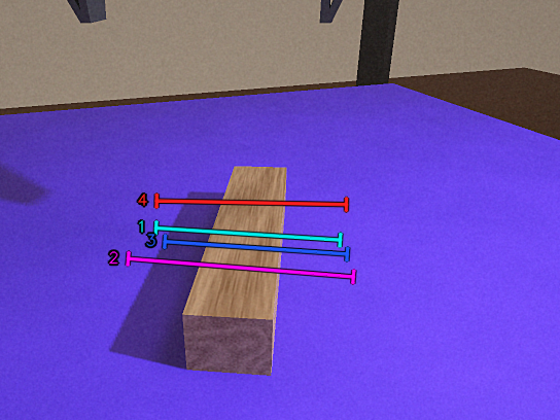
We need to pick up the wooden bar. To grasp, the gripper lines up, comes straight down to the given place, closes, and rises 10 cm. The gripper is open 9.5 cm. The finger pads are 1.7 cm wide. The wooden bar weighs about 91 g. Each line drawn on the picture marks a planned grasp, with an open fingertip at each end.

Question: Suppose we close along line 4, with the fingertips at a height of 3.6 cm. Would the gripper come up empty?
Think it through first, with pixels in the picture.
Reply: Open fingertips: (156, 200) and (346, 204)
Way in: clear.
Between the pads: nothing. They close 0.9 cm short of it.
Answer: Yes.
